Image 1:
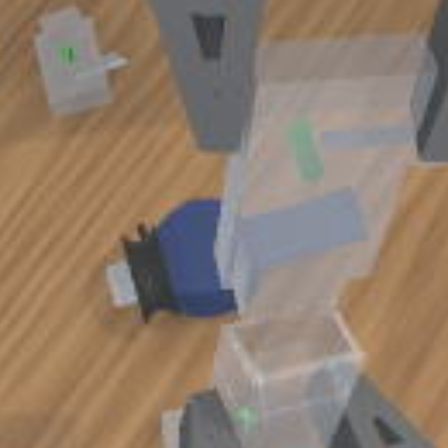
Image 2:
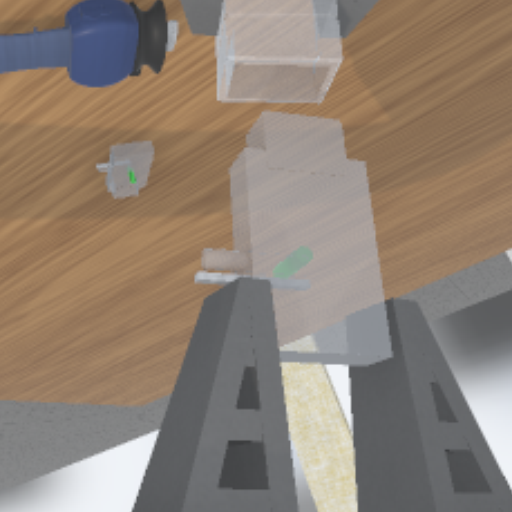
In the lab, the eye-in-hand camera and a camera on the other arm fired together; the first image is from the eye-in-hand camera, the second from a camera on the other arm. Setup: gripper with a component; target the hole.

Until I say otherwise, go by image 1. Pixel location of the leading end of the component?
(281, 301)
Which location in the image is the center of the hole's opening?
(293, 339)
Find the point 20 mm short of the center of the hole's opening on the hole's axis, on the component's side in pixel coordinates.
(325, 231)
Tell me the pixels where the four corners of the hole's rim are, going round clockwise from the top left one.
(234, 328), (327, 306), (353, 351), (257, 374)
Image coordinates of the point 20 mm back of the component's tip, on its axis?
(311, 182)
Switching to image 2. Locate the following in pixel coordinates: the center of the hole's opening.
(276, 82)
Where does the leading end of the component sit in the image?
(292, 126)
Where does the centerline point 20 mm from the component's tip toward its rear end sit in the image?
(304, 246)
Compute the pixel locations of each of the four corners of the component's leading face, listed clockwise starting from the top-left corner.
(264, 110), (338, 119), (318, 141), (248, 133)
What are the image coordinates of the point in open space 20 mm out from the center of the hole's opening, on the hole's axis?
(284, 198)
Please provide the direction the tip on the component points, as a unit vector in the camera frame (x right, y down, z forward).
[0.01, -0.93, 0.36]
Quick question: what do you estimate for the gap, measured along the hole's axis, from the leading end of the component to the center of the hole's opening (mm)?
6.8
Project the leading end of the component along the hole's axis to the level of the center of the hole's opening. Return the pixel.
(289, 89)
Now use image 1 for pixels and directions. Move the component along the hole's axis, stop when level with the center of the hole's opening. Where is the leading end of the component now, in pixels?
(272, 334)
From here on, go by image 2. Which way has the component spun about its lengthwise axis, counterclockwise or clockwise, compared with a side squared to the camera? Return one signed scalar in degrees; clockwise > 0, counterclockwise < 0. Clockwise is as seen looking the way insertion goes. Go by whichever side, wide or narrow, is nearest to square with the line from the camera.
28
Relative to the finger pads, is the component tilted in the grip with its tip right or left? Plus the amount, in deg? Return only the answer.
0°
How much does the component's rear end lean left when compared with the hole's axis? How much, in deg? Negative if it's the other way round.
-1
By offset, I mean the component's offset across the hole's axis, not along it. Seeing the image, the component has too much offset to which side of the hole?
The right
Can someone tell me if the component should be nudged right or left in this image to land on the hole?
It should be nudged left.
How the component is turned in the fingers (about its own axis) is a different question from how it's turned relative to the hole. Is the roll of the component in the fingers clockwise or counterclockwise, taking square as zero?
Counterclockwise
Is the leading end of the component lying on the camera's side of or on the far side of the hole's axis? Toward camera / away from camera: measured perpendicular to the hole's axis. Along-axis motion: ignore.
Far side
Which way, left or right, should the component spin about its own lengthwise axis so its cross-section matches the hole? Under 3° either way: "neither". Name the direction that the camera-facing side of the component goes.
Left
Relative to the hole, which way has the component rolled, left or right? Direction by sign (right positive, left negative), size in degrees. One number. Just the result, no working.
12
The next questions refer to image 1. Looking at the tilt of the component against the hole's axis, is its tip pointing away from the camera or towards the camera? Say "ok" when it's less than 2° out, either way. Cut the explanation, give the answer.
ok
